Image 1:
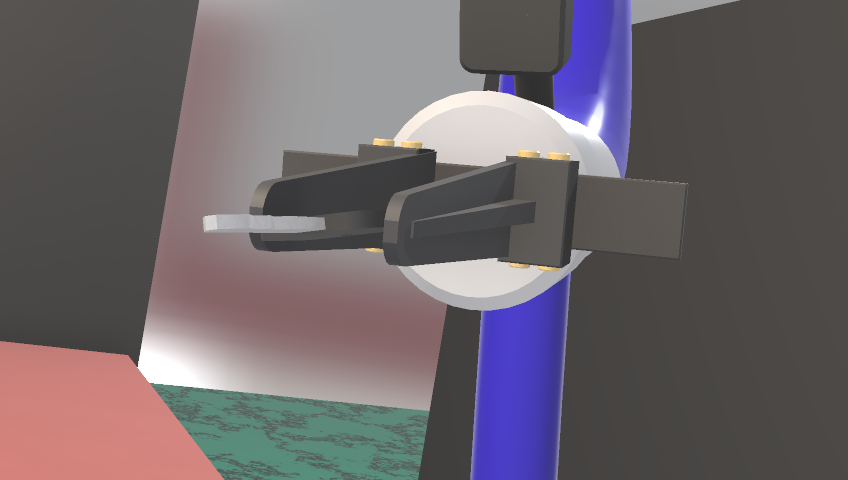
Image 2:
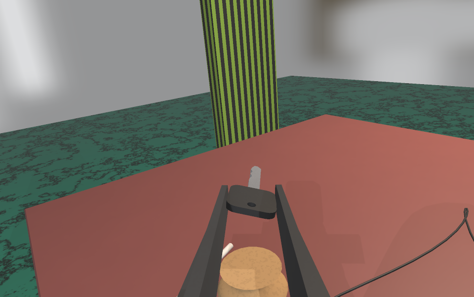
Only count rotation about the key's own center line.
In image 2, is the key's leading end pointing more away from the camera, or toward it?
away
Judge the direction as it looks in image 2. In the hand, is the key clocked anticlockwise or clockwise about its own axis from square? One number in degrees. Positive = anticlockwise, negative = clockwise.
-12
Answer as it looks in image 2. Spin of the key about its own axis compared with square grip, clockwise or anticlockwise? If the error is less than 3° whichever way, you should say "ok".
clockwise
